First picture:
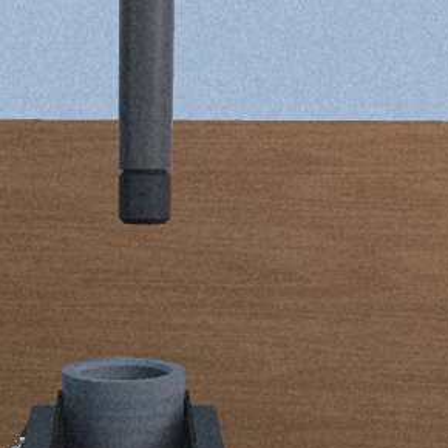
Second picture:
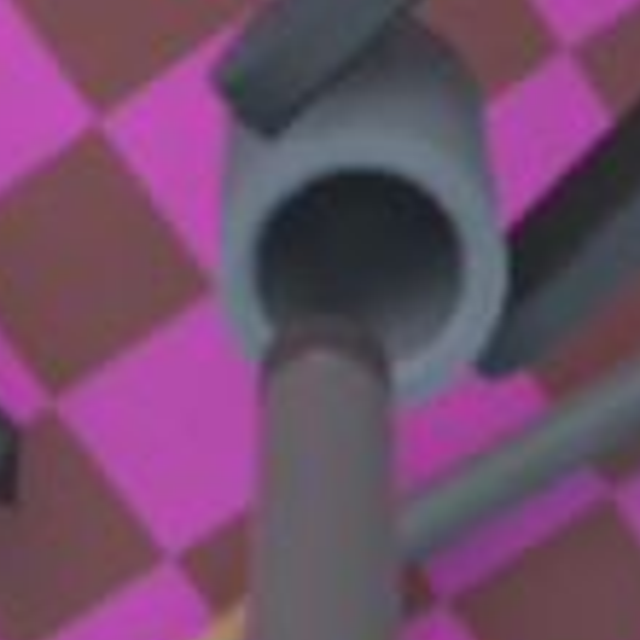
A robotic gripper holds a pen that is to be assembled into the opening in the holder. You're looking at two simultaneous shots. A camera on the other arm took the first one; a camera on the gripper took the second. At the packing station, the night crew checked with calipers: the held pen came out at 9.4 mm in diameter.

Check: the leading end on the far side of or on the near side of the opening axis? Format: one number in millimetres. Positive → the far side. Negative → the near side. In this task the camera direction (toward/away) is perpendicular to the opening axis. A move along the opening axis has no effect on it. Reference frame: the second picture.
-2.6
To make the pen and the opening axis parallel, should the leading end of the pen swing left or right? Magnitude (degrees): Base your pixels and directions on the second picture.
0°
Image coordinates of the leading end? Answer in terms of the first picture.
(144, 223)
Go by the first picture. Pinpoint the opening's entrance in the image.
(123, 369)
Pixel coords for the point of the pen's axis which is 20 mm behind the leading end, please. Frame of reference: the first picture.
(145, 104)
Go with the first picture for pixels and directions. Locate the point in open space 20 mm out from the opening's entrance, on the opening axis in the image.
(123, 260)
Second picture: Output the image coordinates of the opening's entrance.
(359, 276)
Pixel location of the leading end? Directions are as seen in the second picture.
(324, 371)
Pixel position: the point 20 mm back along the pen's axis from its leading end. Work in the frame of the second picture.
(324, 486)
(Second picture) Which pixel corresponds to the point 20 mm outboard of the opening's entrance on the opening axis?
(363, 371)
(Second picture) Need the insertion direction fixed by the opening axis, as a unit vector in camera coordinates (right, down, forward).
[0.00, -0.51, 0.86]
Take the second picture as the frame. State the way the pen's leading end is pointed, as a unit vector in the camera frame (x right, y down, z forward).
[0.01, -0.51, 0.86]
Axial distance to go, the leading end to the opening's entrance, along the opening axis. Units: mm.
26.4 mm
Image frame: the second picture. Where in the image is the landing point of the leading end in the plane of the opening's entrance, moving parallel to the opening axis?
(323, 244)
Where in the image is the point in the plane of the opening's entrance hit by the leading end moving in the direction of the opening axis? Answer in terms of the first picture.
(143, 369)
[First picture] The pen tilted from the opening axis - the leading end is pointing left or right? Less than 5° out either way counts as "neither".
neither
